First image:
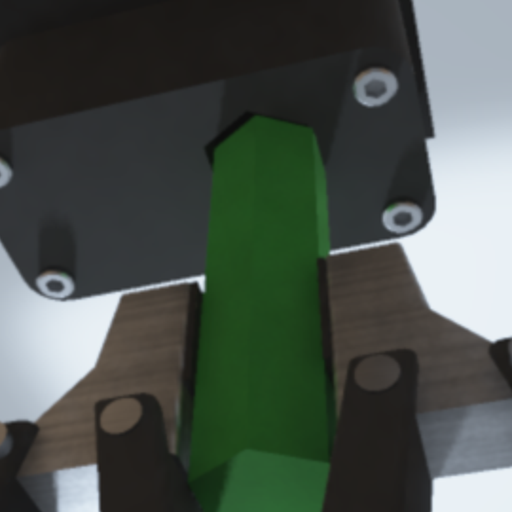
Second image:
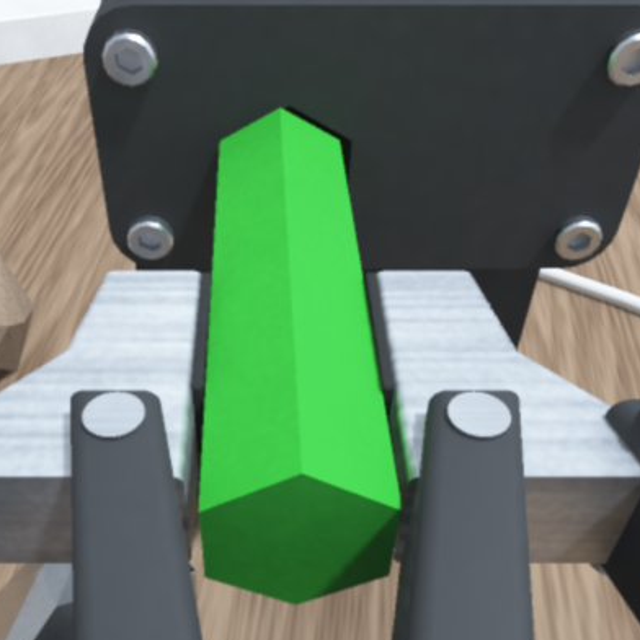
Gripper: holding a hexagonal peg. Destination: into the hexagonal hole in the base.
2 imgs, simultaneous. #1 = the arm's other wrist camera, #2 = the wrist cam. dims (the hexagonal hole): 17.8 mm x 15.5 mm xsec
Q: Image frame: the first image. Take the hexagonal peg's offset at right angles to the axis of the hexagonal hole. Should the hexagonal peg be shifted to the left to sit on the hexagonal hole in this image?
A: Yes
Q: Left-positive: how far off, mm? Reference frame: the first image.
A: -1.2 mm
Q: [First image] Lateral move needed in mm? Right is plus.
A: -1.2 mm
